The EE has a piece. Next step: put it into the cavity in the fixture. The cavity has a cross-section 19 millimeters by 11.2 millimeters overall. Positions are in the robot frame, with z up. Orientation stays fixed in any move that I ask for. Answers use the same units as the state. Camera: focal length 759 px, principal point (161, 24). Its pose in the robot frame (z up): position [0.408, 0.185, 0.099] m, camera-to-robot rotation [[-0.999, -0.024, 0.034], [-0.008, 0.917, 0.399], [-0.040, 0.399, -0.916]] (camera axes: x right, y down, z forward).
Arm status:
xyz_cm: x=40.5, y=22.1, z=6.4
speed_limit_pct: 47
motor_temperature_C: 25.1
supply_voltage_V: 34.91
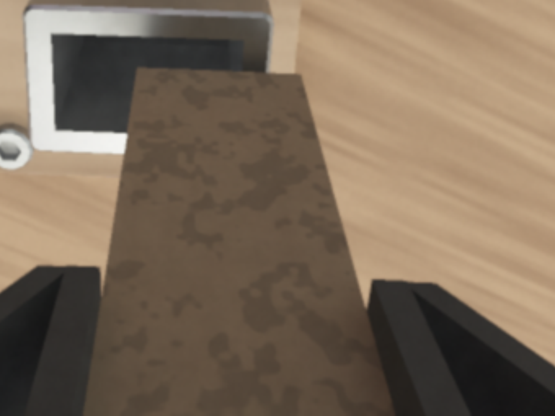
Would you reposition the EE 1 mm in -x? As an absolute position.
x=40.4, y=22.1, z=6.4

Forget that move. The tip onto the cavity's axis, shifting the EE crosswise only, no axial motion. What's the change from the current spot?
x=0.7, y=-0.1, z=0.0
